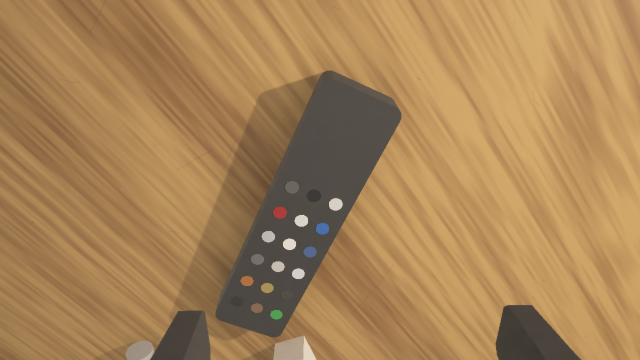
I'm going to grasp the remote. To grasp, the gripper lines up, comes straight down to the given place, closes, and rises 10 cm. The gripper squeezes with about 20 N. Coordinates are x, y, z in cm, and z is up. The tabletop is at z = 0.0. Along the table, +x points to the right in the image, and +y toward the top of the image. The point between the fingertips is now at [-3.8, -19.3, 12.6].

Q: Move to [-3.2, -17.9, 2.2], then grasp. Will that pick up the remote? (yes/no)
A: no
